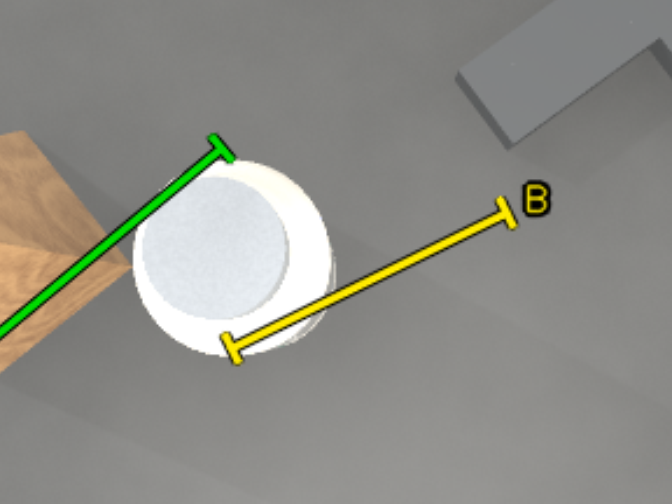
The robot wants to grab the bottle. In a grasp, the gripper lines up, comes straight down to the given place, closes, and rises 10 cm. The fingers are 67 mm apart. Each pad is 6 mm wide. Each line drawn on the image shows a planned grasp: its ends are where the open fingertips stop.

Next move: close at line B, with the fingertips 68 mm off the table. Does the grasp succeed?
No.
